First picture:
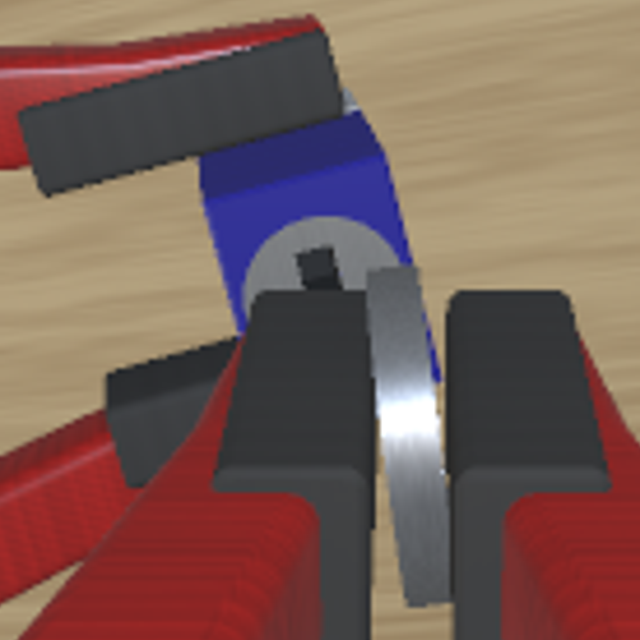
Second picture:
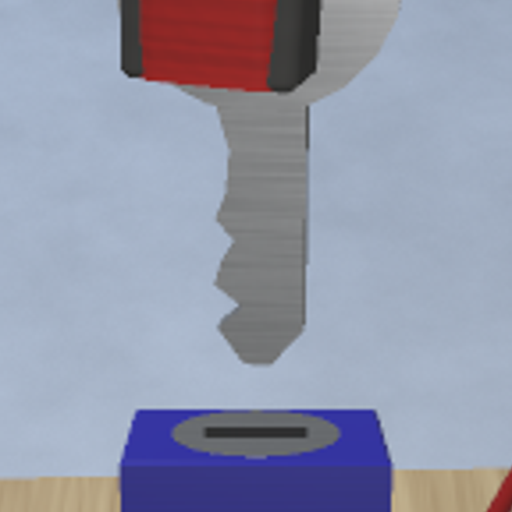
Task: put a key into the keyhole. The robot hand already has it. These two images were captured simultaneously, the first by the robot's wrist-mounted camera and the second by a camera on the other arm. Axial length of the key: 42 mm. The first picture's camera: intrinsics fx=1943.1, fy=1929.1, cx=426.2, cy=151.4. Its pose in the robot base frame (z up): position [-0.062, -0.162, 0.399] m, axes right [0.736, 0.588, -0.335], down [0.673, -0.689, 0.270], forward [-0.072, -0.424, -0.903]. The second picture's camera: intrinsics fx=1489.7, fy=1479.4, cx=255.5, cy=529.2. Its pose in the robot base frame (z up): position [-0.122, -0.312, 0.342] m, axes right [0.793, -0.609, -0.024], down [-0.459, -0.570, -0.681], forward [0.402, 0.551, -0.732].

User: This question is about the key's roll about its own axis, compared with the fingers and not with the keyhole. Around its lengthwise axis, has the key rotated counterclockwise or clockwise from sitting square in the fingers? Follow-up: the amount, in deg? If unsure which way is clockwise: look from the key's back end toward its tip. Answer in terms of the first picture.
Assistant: counterclockwise, 7.0°
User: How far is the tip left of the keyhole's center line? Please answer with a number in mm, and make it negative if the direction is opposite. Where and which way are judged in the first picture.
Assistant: -5.8
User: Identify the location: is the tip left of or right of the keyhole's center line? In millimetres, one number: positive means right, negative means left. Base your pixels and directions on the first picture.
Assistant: 5.8
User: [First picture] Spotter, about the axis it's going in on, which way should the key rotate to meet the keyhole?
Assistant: Counterclockwise
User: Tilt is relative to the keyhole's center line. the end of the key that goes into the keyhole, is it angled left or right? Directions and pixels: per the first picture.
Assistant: right
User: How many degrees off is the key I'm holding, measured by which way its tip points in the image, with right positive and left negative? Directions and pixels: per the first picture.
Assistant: 5.6°
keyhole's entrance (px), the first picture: (325, 295)
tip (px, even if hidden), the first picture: (401, 294)
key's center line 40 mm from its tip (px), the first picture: (417, 488)
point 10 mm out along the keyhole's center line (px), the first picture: (335, 329)
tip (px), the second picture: (259, 360)
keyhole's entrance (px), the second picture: (256, 432)
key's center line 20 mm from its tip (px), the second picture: (259, 111)
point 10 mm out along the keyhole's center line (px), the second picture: (256, 307)
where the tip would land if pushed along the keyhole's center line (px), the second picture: (259, 413)
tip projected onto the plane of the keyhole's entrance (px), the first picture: (394, 279)
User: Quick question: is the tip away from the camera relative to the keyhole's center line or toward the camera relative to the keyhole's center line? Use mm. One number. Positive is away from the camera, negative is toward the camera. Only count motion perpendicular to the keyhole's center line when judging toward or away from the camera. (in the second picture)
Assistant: 5.8
